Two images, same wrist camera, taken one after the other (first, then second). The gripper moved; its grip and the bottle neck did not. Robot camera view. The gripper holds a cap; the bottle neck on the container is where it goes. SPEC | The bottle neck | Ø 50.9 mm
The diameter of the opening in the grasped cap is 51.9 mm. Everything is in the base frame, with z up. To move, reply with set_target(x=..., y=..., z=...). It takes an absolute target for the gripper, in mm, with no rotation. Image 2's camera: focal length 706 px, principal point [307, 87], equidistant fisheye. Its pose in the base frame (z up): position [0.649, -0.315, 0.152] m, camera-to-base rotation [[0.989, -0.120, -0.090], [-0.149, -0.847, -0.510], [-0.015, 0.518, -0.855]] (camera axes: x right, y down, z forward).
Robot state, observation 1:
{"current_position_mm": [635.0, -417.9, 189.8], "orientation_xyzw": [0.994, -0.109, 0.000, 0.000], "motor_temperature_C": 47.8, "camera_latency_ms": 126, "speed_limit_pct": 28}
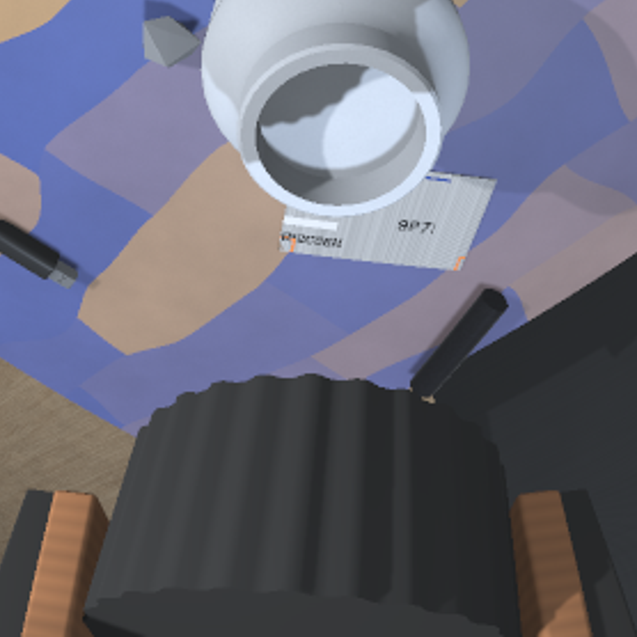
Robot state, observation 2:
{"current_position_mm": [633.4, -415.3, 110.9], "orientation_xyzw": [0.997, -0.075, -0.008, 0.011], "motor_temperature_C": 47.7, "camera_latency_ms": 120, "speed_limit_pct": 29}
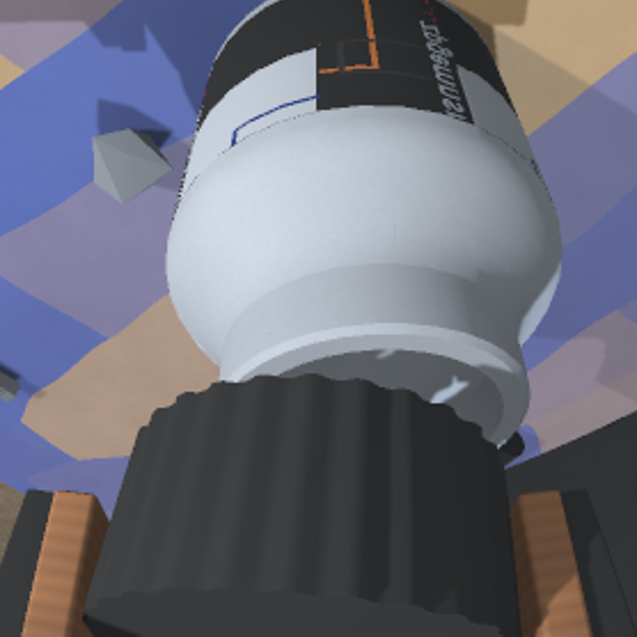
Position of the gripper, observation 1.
[635.0, -417.9, 189.8]
